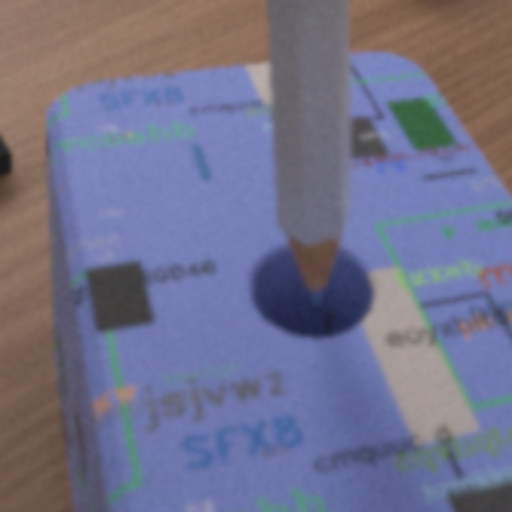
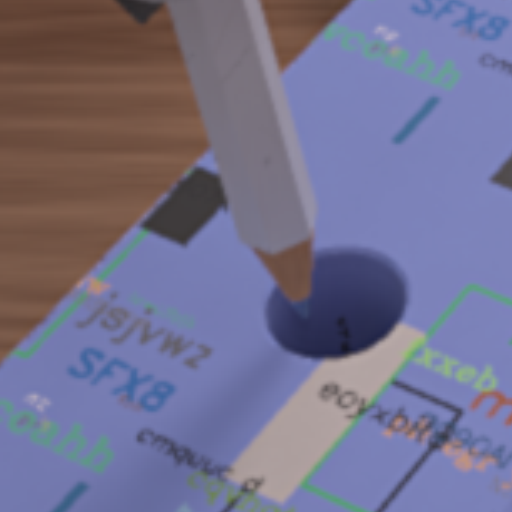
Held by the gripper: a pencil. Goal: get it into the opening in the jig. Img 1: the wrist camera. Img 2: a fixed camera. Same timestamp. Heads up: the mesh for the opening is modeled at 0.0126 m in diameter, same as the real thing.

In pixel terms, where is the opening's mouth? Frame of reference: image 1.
(313, 287)
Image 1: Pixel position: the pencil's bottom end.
(316, 302)
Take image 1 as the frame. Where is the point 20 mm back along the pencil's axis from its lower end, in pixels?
(312, 138)
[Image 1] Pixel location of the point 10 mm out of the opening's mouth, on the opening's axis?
(321, 210)
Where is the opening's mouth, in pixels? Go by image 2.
(334, 302)
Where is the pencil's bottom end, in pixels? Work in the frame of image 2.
(304, 314)
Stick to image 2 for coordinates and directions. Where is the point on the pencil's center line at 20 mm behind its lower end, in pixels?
(255, 143)
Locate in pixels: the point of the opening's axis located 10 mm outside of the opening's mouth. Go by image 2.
(317, 224)
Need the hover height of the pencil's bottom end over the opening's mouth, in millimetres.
1.1
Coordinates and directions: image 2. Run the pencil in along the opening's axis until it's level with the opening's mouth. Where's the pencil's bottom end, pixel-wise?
(306, 323)
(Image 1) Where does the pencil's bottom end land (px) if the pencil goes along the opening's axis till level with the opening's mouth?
(315, 310)
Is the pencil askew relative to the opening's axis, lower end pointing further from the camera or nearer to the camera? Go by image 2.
nearer
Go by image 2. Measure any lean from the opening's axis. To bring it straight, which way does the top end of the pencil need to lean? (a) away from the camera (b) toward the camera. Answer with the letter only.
b
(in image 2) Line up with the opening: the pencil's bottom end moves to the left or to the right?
right
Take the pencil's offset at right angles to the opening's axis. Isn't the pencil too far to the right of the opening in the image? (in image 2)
No
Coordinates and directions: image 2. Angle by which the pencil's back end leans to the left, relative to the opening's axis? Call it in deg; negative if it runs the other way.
3
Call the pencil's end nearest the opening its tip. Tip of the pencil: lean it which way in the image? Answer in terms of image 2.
Left
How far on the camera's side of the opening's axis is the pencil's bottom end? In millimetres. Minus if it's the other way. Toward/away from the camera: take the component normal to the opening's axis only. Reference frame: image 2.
1.6
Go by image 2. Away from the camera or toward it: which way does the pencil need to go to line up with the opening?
away
